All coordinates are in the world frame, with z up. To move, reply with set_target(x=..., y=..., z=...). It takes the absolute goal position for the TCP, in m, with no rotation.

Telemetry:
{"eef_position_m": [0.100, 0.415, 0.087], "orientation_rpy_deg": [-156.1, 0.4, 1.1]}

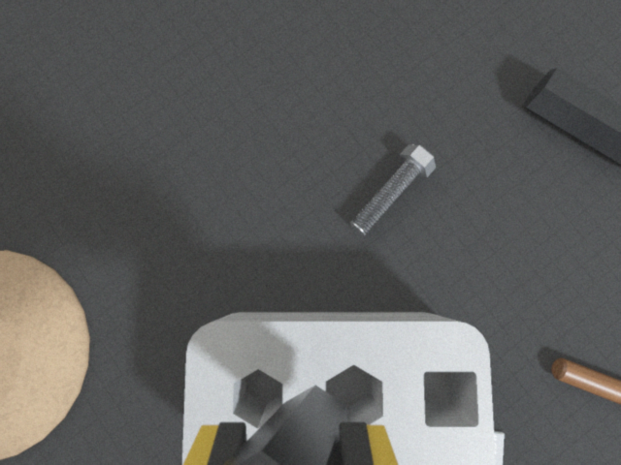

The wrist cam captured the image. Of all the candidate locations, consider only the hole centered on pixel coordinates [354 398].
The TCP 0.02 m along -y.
set_target(x=0.100, y=0.395, z=0.087)
